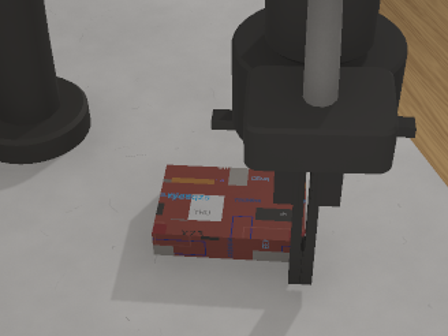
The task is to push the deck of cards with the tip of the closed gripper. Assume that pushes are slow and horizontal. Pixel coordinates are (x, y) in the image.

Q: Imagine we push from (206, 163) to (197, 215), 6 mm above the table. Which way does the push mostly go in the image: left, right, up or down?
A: down

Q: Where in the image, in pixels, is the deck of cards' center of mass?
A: (232, 211)

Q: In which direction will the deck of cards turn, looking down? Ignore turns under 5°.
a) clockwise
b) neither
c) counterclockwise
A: c
